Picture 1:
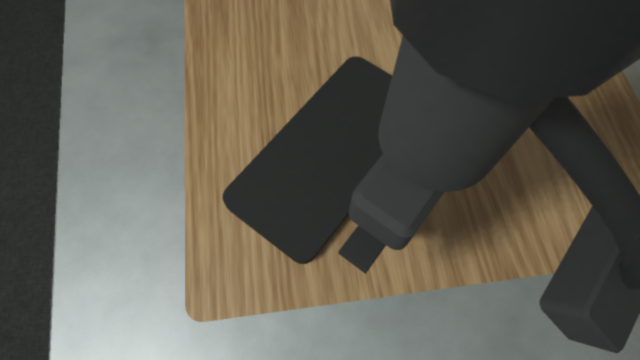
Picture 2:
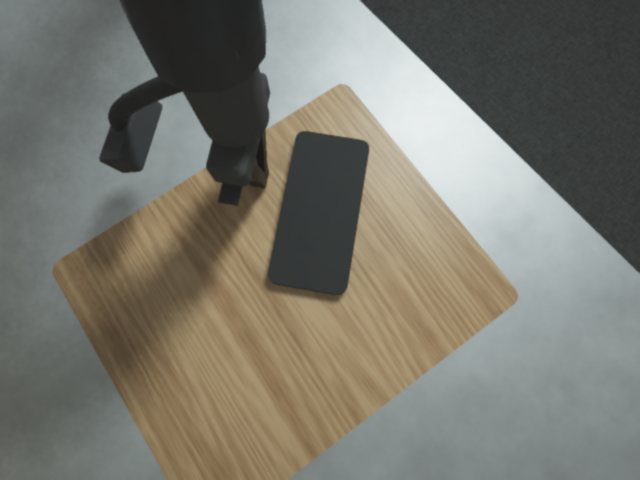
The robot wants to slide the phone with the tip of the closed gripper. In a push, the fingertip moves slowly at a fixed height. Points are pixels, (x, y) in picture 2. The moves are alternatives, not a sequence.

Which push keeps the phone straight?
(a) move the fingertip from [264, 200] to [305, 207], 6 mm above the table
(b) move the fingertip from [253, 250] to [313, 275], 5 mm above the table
(a)

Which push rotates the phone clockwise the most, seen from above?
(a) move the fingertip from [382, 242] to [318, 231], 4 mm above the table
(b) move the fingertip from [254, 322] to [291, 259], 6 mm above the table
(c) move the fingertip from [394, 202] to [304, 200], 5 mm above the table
(a)

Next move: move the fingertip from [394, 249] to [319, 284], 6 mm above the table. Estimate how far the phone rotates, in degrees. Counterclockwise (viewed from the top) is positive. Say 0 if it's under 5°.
-20
